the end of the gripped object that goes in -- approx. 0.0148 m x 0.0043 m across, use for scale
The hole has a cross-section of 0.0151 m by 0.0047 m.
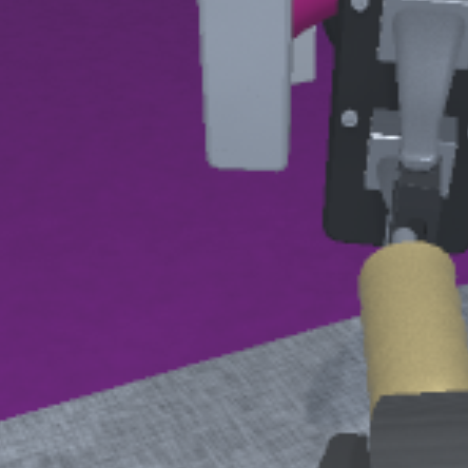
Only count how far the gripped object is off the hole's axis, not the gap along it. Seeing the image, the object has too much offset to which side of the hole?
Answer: The left
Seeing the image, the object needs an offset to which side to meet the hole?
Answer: The right
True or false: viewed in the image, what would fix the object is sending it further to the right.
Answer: True
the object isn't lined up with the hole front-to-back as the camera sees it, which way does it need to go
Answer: back, away from the camera
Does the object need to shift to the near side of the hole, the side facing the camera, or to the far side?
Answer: far
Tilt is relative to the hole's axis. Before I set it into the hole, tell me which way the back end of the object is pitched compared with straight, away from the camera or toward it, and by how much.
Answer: Away from the camera by 3.0°
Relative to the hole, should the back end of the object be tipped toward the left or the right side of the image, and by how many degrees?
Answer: Toward the left side, 7.3 degrees
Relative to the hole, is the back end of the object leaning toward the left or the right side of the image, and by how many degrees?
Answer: Toward the right side, 7.3 degrees
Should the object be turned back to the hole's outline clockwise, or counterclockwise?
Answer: clockwise
